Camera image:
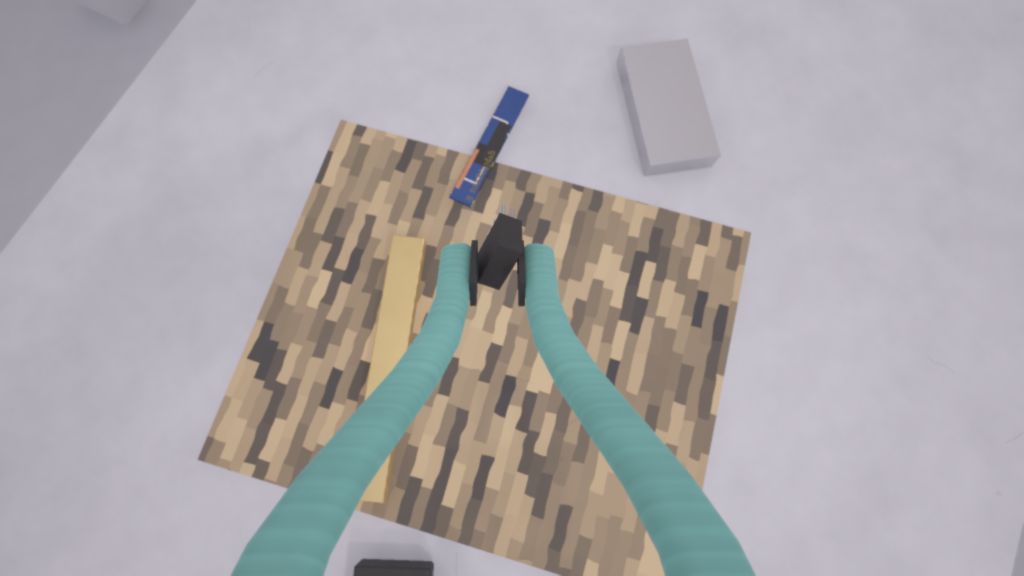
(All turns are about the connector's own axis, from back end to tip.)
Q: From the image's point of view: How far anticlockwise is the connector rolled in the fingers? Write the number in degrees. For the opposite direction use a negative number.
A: -24
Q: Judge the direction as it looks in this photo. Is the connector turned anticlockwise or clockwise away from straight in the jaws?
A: clockwise
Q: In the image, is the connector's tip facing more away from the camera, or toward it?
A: away
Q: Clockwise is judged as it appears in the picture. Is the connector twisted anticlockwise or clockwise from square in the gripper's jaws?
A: clockwise
